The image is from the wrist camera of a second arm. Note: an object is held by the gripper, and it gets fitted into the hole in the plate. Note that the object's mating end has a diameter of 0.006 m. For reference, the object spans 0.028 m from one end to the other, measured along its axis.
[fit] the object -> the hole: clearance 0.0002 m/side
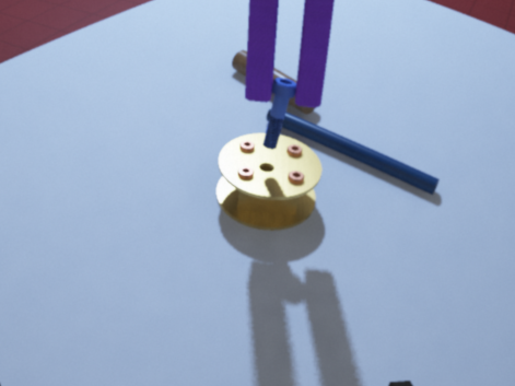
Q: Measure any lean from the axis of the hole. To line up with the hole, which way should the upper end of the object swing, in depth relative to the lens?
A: Toward the lens
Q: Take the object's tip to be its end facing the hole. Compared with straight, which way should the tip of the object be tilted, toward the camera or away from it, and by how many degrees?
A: Away from the camera, 10°
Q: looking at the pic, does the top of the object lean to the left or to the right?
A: right
